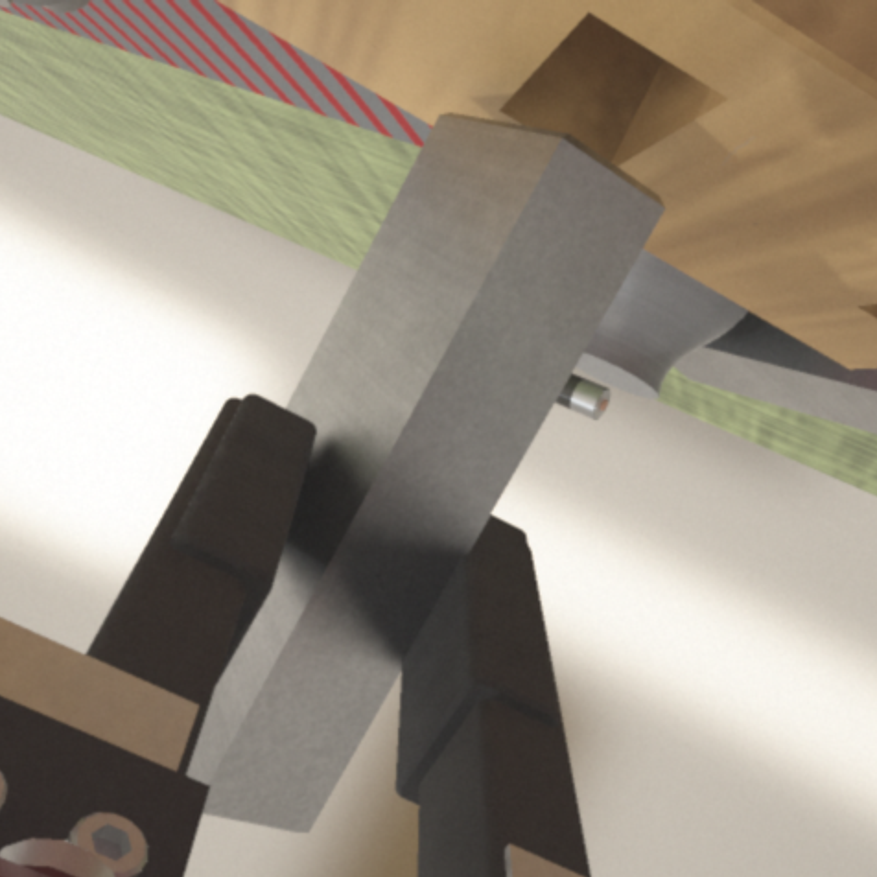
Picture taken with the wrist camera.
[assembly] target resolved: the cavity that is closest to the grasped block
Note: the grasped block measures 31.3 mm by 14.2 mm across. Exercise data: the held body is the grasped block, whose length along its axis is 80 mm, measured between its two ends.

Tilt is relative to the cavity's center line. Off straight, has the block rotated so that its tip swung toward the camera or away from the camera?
Toward the camera
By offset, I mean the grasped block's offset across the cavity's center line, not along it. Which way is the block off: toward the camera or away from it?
Away from the camera, 4 mm.
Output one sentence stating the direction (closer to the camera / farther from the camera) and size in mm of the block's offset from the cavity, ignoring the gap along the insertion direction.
The block is 4 mm farther from the camera.
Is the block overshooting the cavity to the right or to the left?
left
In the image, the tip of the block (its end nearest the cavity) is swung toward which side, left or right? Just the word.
right
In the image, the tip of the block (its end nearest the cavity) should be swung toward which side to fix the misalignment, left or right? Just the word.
left
